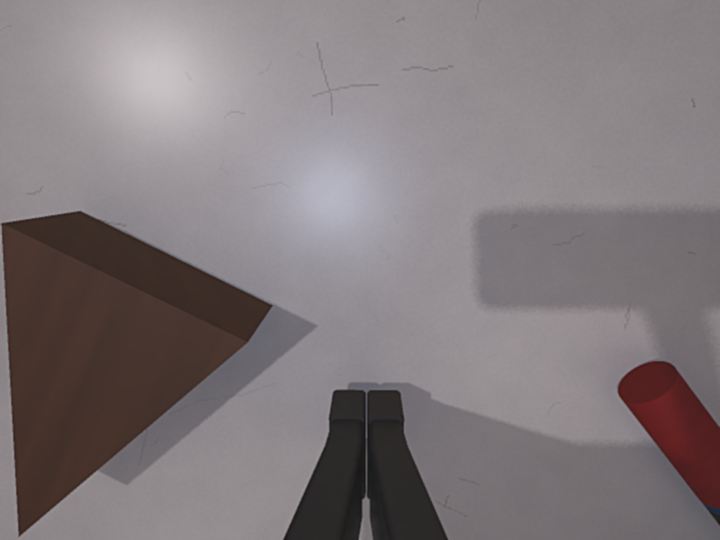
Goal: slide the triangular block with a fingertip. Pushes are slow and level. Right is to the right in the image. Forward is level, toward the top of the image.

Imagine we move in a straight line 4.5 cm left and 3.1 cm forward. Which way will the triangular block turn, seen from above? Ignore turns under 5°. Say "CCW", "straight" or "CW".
CCW

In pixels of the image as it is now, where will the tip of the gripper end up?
(198, 323)

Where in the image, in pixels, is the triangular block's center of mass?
(120, 350)

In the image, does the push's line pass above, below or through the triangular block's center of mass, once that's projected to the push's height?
Above it

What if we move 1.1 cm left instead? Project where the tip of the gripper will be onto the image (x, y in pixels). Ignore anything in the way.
(328, 429)
